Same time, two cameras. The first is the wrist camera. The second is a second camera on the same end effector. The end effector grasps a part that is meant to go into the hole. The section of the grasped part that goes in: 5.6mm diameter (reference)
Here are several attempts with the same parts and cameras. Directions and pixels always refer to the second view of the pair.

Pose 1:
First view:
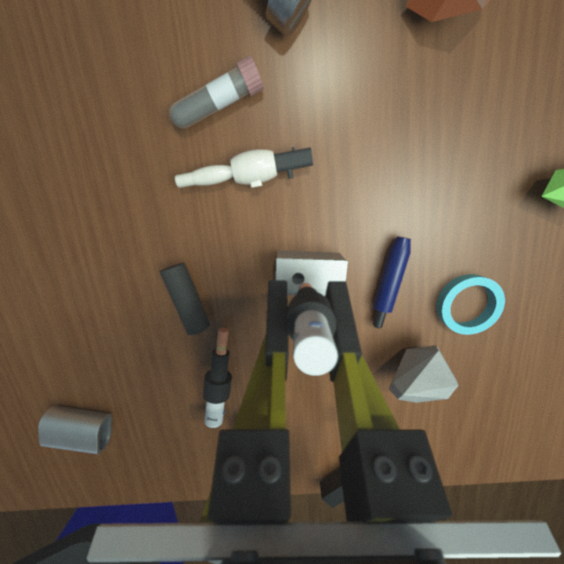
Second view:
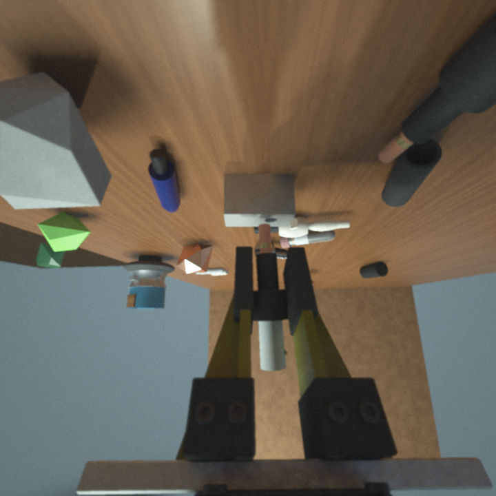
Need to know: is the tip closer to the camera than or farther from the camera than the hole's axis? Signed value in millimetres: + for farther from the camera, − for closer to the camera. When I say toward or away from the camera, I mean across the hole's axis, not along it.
-3.8

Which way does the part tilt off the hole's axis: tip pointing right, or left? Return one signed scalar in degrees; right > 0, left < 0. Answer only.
-2

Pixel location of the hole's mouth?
(270, 220)

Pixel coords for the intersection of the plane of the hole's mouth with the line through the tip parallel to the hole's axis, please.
(264, 217)

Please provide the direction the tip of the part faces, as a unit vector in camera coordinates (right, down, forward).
[-0.05, -0.98, 0.20]

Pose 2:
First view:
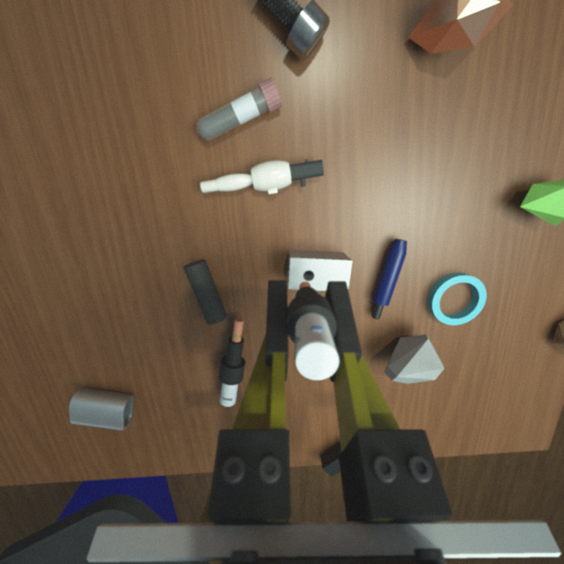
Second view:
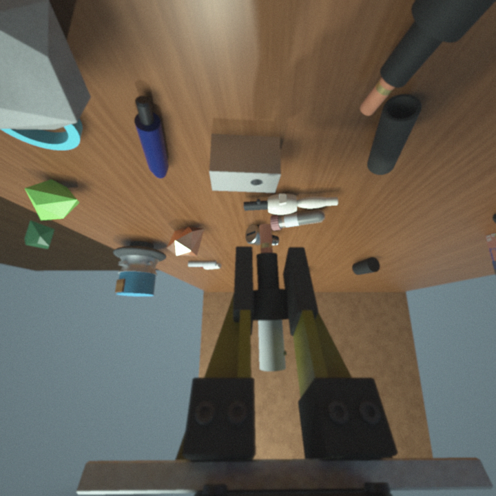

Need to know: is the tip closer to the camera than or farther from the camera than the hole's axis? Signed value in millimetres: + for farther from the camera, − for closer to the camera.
1.8

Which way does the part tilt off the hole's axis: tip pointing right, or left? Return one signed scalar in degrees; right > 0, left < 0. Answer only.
-2

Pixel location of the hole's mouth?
(256, 182)

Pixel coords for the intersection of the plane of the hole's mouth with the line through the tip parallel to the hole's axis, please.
(264, 184)

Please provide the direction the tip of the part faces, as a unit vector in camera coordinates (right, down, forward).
[-0.04, -0.97, 0.23]

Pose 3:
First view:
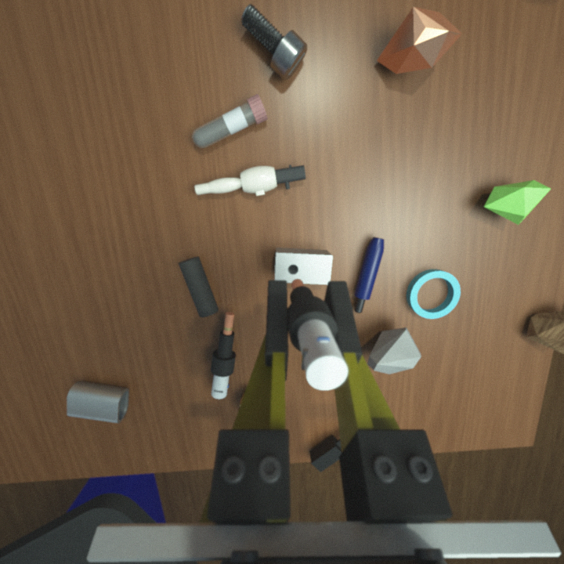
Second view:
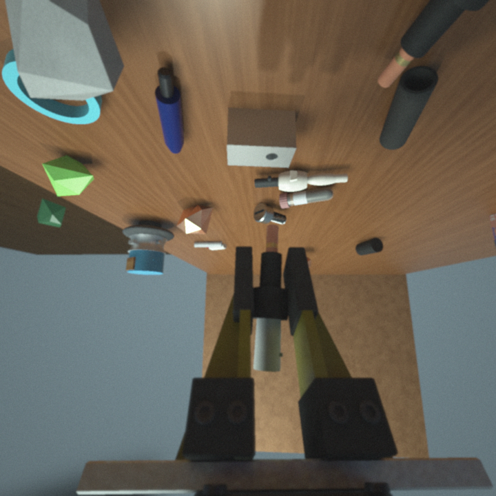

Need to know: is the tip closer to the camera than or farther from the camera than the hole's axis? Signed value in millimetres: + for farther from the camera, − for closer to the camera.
1.5

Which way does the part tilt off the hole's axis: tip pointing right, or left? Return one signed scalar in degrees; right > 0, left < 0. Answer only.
3

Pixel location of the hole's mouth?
(271, 156)

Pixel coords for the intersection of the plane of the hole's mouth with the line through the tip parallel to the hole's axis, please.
(271, 158)

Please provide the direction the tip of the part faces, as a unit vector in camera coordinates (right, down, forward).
[0.07, -0.95, 0.32]

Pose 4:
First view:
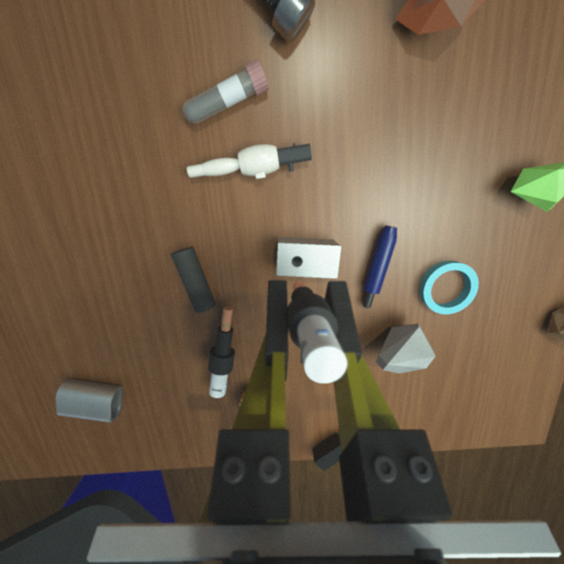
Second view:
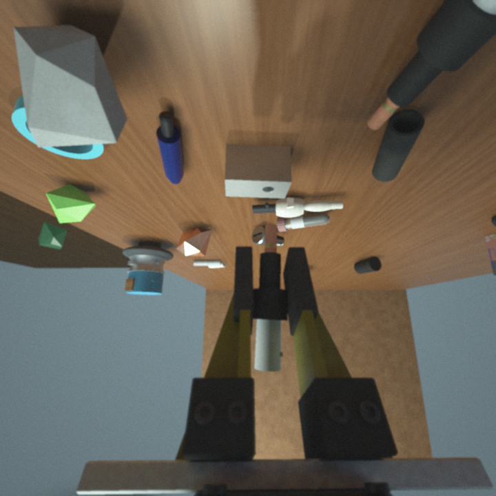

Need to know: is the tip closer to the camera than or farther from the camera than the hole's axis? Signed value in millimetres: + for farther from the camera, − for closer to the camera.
-5.9

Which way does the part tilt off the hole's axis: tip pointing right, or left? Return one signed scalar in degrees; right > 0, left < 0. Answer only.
2

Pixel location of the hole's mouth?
(268, 189)

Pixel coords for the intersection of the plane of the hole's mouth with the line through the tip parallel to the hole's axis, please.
(270, 183)

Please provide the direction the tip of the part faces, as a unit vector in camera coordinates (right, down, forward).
[0.05, -0.96, 0.26]
